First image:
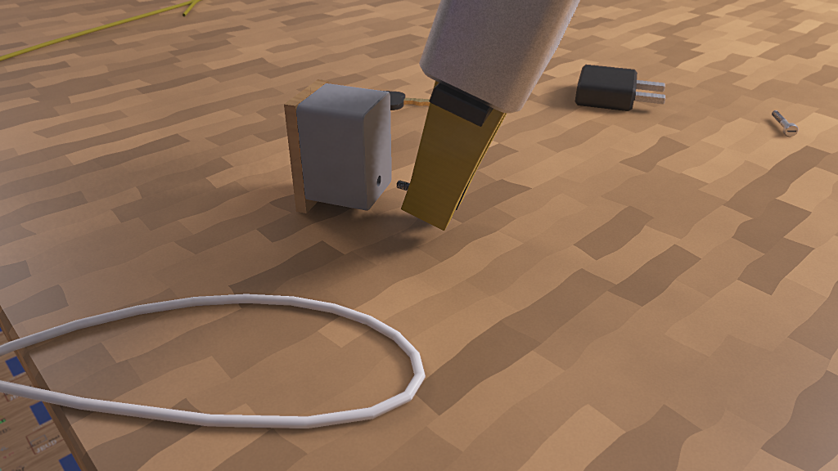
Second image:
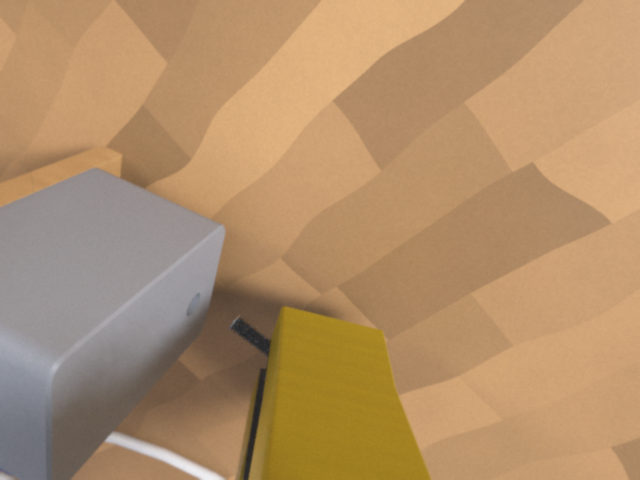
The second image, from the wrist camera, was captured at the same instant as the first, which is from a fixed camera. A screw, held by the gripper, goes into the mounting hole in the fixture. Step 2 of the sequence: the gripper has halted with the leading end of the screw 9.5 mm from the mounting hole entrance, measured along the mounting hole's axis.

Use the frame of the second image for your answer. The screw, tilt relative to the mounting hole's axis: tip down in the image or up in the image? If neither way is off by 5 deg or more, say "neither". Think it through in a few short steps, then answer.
Tip at (234, 322)
10 mm back along its center line: (272, 351)
If it were straight, that would be at (277, 343)
The difference has a component of 9.8 px down in the image
At about 5.02 px/mm, that's 9.8 / 5.02 = 2.0 mm
Its rear end leans asin(2.0 / 10) = 12° that way, so its tip points up in the image
So: up

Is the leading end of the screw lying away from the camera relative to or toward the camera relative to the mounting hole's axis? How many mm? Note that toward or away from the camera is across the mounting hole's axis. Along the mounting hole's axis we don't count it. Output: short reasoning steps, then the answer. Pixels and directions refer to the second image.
The second image: tip at (234, 322), mounting hole at (193, 304)
The first image: tip at (398, 184), mounting hole at (378, 181)
Let g be the gap along the axis, d the offset away from the second image's camera, and s the offset downward in the second image
s ≈ -0.4 mm
In the second image it looks 9.0 mm out along the axis: 0.95 g + 0.31 d = 9.0
In the first image it looks -0.2 mm across the axis (down is positive): 0.97 d - 0.24 s = -0.2
Solving: g = 9.6 mm, d = -0.3 mm
So: toward, 0.3 mm

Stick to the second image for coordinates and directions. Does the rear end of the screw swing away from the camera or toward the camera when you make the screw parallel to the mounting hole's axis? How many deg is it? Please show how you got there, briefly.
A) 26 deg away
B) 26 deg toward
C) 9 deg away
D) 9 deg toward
If it were straight, the screw would be seen about 77° from end-on
It's seen about 86° from end-on
Its rear end leans 86 - 77 = 9° away from the camera, so its tip points toward the camera
So: D
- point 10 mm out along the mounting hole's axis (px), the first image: (399, 184)
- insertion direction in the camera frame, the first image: [-0.95, -0.18, 0.27]
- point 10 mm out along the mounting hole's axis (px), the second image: (235, 324)
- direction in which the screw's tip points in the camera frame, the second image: [-0.80, -0.60, 0.03]
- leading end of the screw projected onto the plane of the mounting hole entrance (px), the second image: (194, 302)
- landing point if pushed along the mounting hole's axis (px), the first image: (379, 180)
